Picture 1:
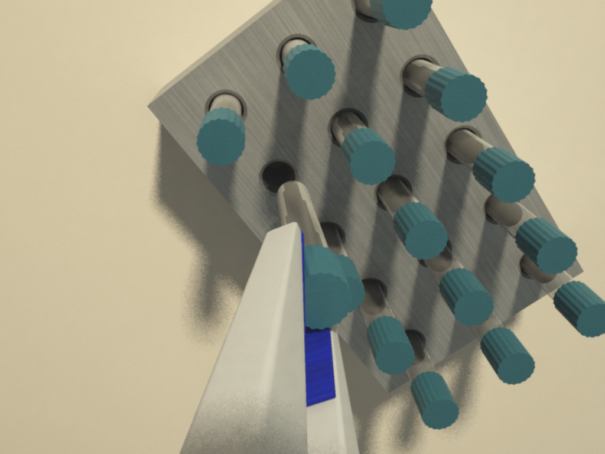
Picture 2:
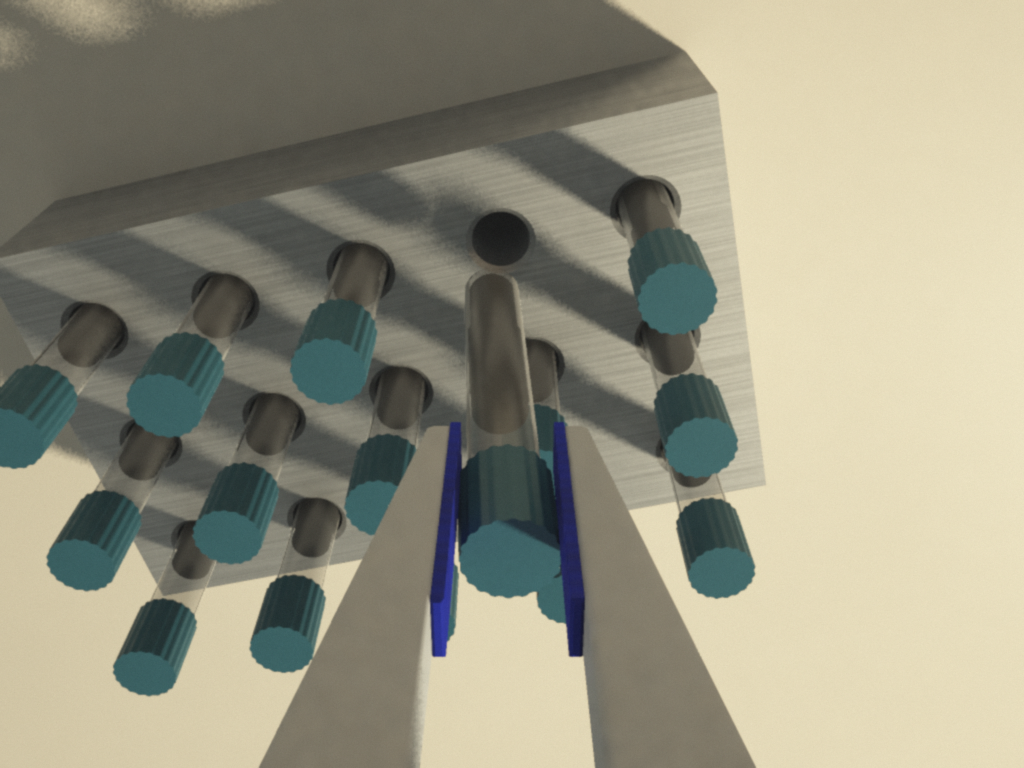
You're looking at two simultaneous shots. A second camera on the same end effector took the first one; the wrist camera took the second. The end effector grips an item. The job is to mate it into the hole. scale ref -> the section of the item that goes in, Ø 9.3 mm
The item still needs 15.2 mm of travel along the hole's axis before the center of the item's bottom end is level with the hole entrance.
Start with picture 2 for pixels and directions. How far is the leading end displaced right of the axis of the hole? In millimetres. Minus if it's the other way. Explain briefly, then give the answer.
Leading end at [491, 290], hole at [500, 241]
Gap along the axis ≈ 15.2 mm
Pushed straight in, it lands at [492, 255]
Its miss has a component of 7.8 px left
Scale that way ≈ 5.47 px/mm
Offset = 7.8 / 5.47 = 1.4 mm
Final answer: -1.4
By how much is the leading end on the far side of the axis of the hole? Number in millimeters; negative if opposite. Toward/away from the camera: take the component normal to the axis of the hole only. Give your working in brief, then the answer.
Picture 2: leading end at [491, 290], hole at [500, 241]
Picture 1: leading end at [292, 195], hole at [278, 178]
Let g be the gap along the axis, d the offset away from picture 2's camera, and s the offset to the right in picture 2
s ≈ -1.4 mm
In picture 2 it looks 8.3 mm out along the axis: 0.37 g + 0.93 d + 0.01 s = 8.3
In picture 1 it looks 5.5 mm out along the axis: 0.31 g - 0.21 d - 0.93 s = 5.5
Solving: g = 15.4 mm, d = 2.8 mm
Final answer: 2.8
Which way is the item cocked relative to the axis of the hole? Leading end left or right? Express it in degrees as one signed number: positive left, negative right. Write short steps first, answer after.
Leading end at [491, 290]
50 mm back along its center line: [504, 464]
If it were straight, that would be at [485, 457]
The difference has a component of 18.5 px right
At about 7.95 px/mm, that's 18.5 / 7.95 = 2.3 mm
Its back end leans asin(2.3 / 50) = 3° that way, so its leading end points left
Final answer: 3
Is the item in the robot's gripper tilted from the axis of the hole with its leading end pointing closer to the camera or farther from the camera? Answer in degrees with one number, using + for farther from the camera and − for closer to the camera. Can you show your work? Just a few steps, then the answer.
Leading end at [491, 290]
50 mm back along its center line: [504, 464]
If it were straight, that would be at [485, 457]
The difference has a component of 7.0 px farther from the camera
At about 6.55 px/mm, that's 7.0 / 6.55 = 1.1 mm
Its back end leans asin(1.1 / 50) = 1° that way, so its leading end points closer to the camera
Final answer: -1
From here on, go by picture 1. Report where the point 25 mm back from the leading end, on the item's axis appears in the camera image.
[300, 223]
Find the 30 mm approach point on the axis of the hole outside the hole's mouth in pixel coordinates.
[284, 212]
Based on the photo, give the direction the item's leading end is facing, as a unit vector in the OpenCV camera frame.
[-0.09, -0.33, 0.94]
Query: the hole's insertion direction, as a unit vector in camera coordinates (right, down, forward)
[-0.09, -0.38, 0.92]
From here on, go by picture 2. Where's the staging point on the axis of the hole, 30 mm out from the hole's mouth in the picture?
[499, 313]
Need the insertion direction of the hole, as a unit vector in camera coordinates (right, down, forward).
[0.00, -0.50, 0.87]
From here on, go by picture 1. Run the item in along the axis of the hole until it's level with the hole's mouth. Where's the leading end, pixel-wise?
[288, 179]
